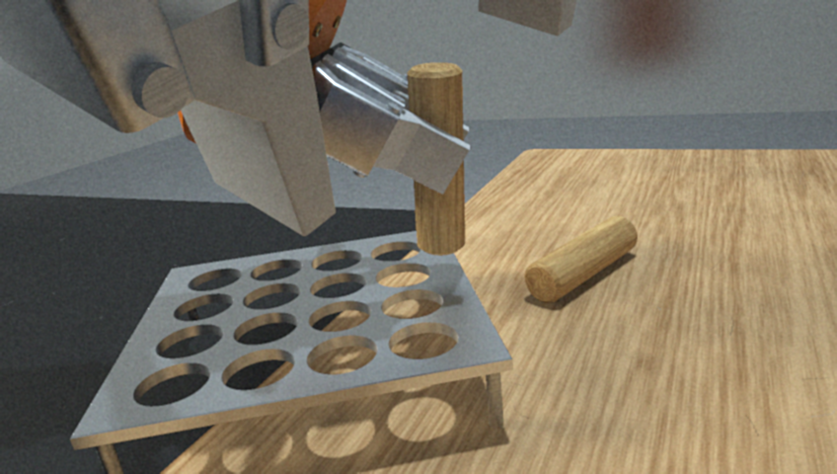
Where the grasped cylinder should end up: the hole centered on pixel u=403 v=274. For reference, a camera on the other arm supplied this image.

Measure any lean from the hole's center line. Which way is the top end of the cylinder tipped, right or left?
It's tipped right.
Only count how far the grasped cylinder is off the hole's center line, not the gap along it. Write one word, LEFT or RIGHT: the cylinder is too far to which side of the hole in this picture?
RIGHT
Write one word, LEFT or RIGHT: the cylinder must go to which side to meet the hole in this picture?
LEFT
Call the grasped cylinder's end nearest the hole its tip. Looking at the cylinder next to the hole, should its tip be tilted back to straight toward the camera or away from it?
Its tip should be tilted back toward the camera.
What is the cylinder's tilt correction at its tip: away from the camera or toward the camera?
The tip needs 6.1° toward the camera.
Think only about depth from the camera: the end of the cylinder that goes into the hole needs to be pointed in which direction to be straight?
Toward the camera
